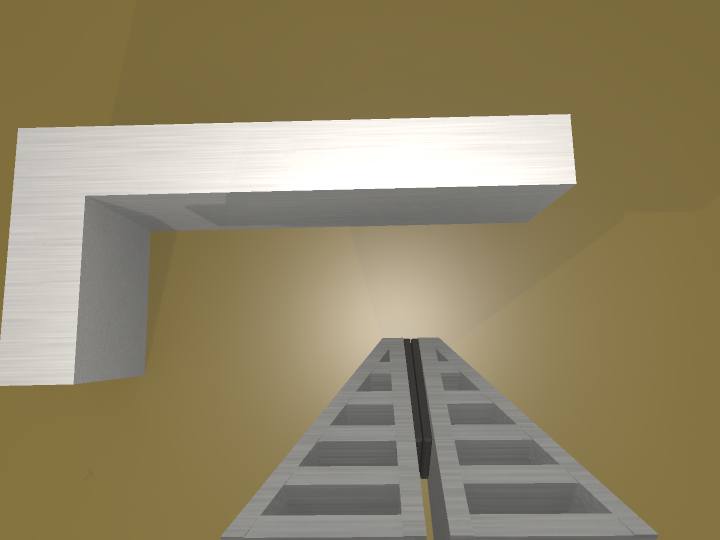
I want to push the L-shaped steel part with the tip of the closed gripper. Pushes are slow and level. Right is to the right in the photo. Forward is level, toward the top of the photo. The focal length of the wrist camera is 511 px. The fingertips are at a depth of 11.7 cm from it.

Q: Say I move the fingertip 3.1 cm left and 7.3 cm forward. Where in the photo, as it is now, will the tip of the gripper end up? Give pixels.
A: [281, 60]

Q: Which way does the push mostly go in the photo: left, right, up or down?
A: up

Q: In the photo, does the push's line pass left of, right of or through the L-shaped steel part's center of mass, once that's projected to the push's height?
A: Right of it

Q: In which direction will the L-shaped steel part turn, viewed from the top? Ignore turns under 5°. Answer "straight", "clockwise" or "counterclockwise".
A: counterclockwise
